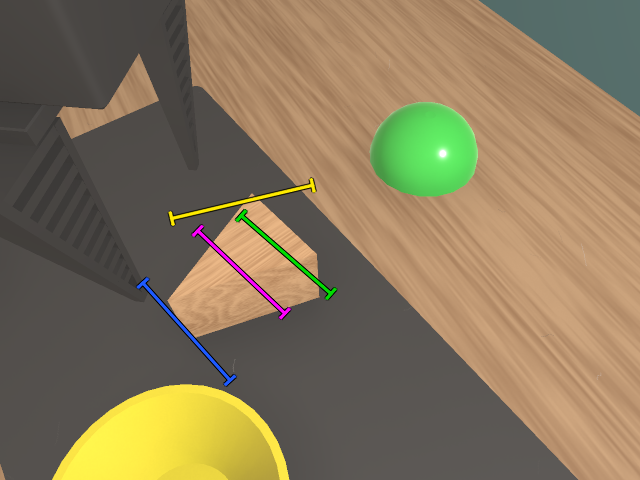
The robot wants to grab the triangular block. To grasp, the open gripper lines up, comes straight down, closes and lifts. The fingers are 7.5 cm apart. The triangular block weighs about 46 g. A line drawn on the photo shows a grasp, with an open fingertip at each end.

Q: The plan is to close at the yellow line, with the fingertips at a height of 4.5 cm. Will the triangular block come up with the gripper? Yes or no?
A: No
